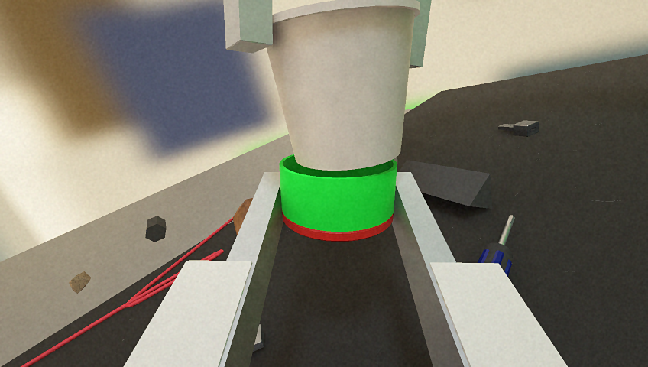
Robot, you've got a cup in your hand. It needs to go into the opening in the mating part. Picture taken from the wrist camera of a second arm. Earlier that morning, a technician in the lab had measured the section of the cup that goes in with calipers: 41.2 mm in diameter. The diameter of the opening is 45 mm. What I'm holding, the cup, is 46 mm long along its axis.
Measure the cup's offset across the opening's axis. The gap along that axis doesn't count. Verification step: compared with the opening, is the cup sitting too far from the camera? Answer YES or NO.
NO

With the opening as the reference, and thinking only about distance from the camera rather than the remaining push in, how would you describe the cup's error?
Closer to the camera than the target

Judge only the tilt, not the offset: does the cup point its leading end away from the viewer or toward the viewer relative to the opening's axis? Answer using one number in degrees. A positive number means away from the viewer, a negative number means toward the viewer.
4

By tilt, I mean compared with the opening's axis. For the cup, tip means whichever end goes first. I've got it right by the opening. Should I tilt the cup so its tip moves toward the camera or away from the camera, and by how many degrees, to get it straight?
Tip toward the camera, 4°

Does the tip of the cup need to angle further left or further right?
Further left

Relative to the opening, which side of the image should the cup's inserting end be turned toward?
Left

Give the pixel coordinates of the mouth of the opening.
(337, 161)

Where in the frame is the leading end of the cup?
(347, 152)

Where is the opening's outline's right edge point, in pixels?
(392, 161)

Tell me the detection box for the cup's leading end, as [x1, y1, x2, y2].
[295, 139, 400, 170]

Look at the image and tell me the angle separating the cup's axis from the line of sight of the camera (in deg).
74°

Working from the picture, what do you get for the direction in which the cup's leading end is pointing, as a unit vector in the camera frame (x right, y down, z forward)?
[0.10, 0.93, 0.36]

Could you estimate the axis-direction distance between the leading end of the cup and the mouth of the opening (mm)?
4.5 mm

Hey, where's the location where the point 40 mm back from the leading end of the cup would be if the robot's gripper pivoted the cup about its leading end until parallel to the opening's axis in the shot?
(349, 40)

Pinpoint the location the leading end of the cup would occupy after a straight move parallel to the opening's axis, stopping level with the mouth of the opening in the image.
(346, 163)
